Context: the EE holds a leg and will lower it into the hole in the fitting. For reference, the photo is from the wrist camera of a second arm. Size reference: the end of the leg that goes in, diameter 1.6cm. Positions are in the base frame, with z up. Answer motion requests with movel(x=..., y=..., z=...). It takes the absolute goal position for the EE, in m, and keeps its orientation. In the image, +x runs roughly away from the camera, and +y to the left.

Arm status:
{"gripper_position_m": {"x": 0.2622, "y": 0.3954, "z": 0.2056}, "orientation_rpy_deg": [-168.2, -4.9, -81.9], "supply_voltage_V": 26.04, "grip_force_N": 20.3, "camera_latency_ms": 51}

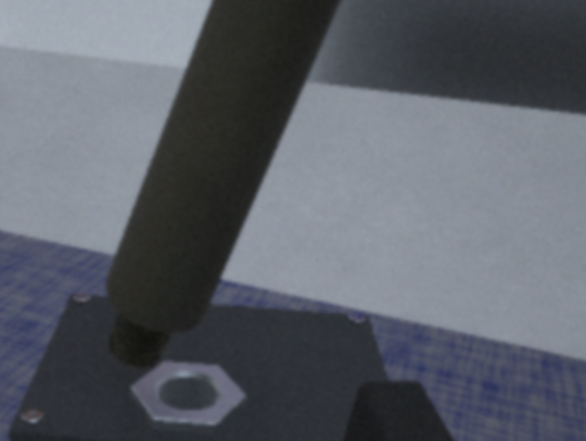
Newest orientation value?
[-168.2, -4.9, -81.9]

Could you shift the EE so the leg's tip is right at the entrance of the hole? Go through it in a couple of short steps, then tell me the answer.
Now at {"x": 0.2622, "y": 0.3954, "z": 0.2056}
Move by {"x": -0.0019, "y": -0.0162, "z": -0.0110}
x: 0.2622 - 0.0019 = 0.2603
y: 0.3954 - 0.0162 = 0.3792
z: 0.2056 - 0.0110 = 0.1946
Answer: movel(x=0.2603, y=0.3792, z=0.1946)
